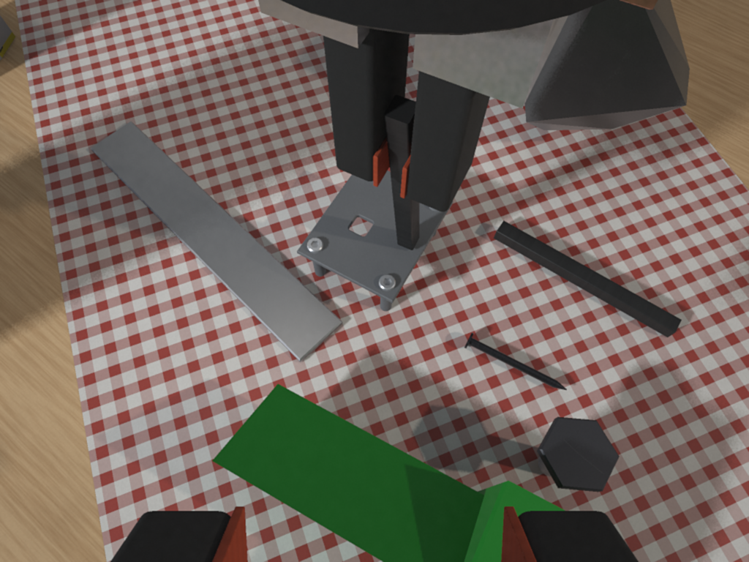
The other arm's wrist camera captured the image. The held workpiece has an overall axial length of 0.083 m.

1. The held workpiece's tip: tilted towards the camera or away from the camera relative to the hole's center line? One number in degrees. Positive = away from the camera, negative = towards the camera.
5

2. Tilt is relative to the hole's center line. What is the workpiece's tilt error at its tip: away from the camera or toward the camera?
The tip is off by 5° away from the camera.

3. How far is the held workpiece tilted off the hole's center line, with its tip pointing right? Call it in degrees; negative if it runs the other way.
4

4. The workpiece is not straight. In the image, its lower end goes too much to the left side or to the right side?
right

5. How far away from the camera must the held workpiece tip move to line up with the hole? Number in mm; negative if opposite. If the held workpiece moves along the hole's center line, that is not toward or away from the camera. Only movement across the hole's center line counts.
7

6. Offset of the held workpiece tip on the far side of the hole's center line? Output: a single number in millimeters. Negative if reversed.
-7
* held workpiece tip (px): [408, 240]
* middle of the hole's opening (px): [360, 225]
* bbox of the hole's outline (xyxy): [347, 213, 374, 237]
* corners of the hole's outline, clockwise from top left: [357, 213], [374, 222], [364, 237], [347, 228]
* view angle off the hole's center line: 31 degrees
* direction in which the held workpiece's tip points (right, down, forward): [0.08, 0.33, 0.94]
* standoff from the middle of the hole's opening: 2 mm
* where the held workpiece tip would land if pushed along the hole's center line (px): [408, 242]
